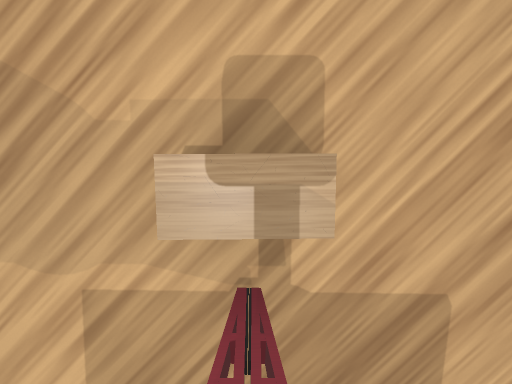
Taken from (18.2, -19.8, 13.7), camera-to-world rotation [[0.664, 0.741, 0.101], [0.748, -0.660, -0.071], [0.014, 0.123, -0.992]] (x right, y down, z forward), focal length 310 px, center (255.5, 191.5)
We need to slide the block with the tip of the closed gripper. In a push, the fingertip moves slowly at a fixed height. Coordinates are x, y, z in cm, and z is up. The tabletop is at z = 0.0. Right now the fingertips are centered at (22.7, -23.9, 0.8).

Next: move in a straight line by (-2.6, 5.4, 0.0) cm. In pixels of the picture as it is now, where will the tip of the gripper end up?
(304, 167)

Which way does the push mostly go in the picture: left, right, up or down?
up

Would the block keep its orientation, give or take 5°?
No.
